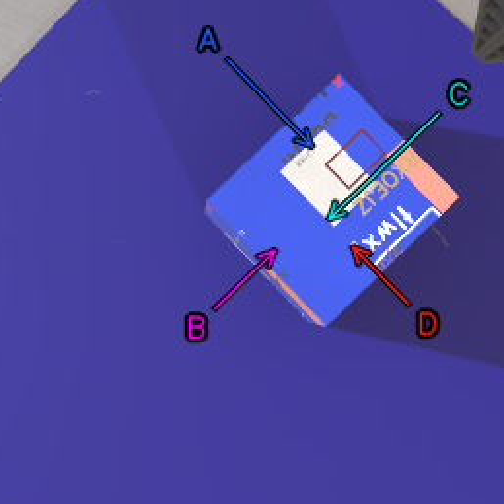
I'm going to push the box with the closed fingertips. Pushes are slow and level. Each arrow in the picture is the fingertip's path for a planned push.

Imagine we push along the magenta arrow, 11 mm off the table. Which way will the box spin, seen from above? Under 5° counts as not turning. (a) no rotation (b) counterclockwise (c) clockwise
a
